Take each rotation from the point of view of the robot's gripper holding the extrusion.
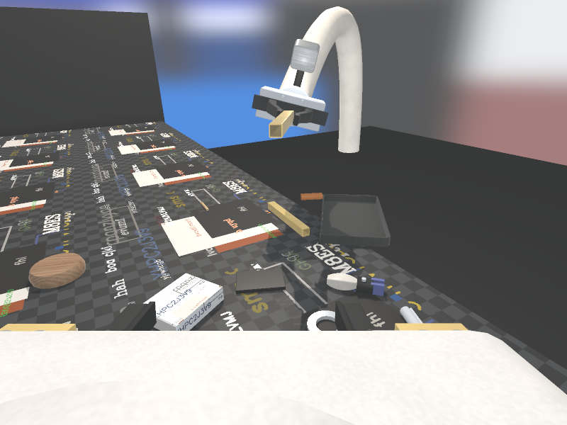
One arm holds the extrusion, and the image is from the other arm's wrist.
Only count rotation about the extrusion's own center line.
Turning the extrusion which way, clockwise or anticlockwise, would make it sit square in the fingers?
Anticlockwise
